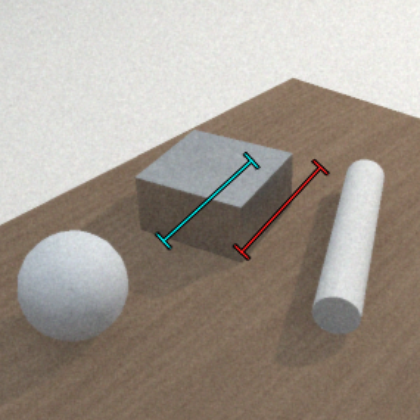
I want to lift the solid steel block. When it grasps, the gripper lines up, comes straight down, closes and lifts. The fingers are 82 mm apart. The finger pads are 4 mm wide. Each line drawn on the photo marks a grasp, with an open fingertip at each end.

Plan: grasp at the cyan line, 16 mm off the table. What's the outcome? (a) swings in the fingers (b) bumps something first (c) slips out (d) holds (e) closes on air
d
